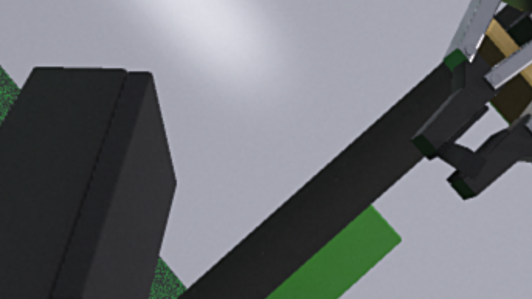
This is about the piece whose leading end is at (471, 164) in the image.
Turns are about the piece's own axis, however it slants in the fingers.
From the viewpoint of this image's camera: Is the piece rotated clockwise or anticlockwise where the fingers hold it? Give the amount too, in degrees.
16° anticlockwise

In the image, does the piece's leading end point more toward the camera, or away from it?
Toward
